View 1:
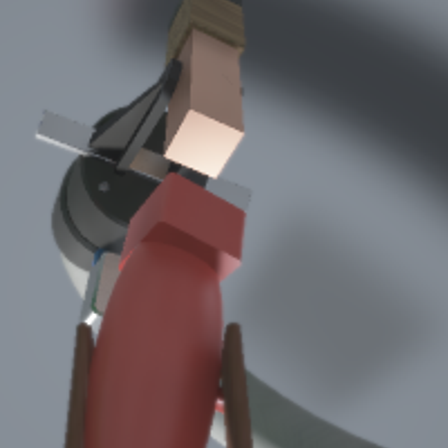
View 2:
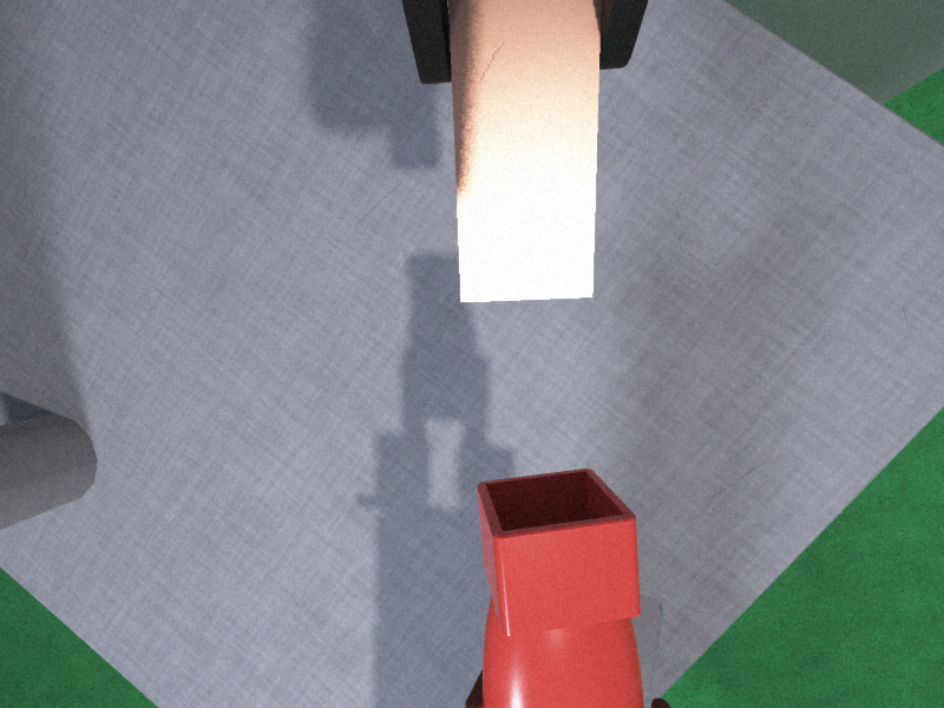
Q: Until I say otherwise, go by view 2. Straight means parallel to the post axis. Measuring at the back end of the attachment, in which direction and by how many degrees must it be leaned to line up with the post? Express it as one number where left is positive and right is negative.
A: +4°
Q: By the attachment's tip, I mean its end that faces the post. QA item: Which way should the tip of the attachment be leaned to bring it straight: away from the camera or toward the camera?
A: The tip should be leaned 8° toward the camera.
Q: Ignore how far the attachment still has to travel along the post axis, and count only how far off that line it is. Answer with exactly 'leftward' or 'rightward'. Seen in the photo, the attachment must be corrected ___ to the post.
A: leftward
